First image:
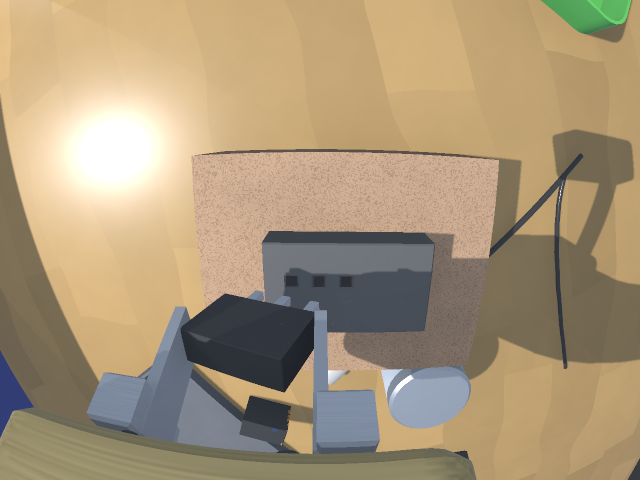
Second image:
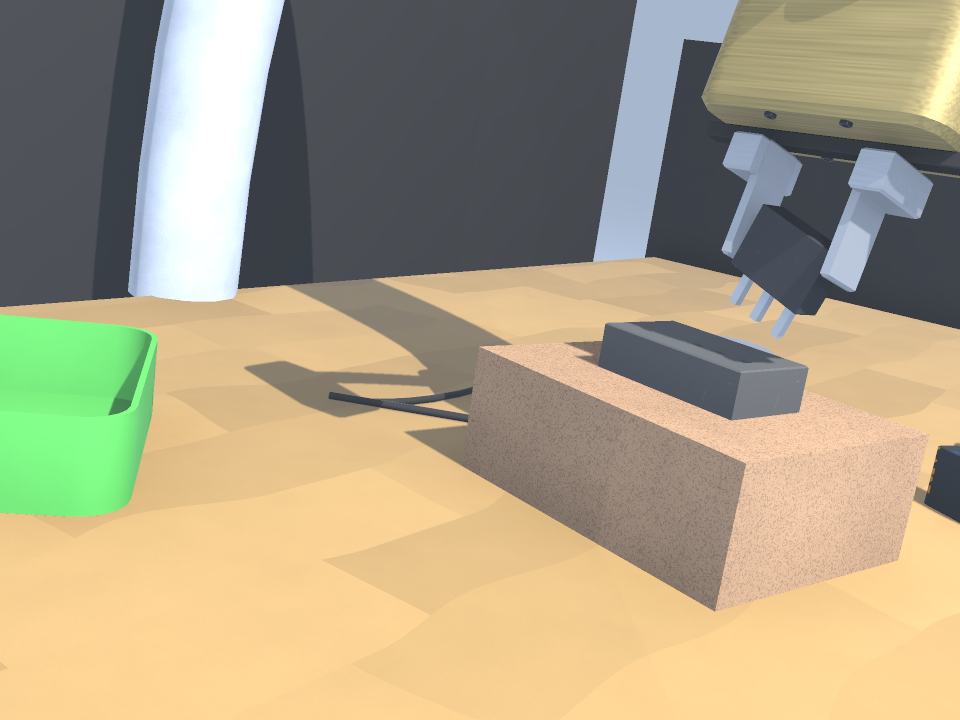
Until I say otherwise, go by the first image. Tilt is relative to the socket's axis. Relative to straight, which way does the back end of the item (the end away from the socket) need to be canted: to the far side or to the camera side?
Camera side

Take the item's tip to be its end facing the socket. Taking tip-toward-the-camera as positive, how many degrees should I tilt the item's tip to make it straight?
-6 degrees

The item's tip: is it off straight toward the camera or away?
Toward, by 6°.

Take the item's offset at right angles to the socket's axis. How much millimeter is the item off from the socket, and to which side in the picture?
12.0 mm to the left

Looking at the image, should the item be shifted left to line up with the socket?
No

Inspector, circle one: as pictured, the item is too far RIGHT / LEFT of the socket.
Left

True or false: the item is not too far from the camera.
False

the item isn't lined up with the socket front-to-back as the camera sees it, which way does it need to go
forward, toward the camera

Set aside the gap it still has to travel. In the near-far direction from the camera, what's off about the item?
It's too far from the camera.

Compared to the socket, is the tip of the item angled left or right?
Right.

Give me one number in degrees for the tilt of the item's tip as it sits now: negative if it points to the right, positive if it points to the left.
-18°

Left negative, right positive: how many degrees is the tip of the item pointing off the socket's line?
18°
